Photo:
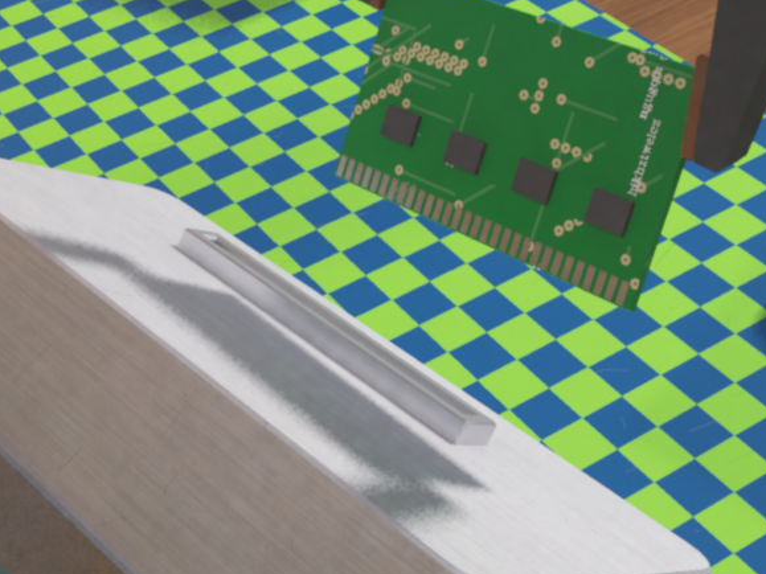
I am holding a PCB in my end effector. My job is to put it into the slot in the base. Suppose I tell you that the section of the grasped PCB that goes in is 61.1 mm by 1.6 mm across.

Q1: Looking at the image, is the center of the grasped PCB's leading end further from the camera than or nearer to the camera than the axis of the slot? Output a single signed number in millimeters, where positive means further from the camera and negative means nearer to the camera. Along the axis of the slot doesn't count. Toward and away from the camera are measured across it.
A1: -6.7
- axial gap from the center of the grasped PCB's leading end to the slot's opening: 23.3 mm
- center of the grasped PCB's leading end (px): (471, 238)
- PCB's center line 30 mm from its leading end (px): (529, 59)
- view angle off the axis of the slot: 76°
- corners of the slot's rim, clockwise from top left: (205, 235), (217, 237), (474, 413), (463, 412)
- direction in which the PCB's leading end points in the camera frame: [-0.28, 0.95, 0.14]
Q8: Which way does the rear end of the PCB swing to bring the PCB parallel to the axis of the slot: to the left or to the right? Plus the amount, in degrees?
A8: right, 7°
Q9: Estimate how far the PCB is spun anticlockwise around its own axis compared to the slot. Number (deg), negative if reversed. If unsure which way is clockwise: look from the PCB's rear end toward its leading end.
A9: -1
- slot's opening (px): (330, 317)
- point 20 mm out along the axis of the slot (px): (378, 210)
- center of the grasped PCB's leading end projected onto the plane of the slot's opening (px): (412, 367)
